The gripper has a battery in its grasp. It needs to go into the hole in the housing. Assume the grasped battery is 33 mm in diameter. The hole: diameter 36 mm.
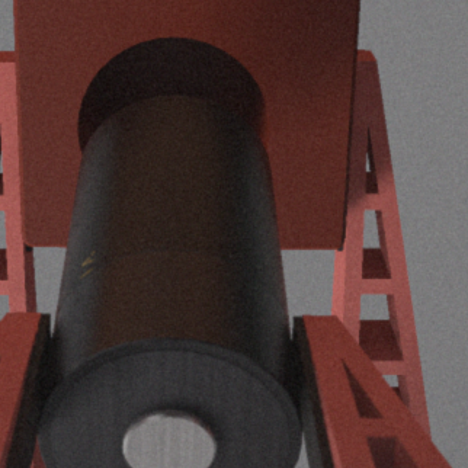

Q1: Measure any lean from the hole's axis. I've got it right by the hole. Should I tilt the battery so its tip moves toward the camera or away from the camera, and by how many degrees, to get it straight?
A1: Tip away from the camera, 11°
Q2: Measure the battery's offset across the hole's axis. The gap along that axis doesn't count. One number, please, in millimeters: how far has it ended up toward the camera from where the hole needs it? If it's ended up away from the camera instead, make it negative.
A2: -2.2 mm
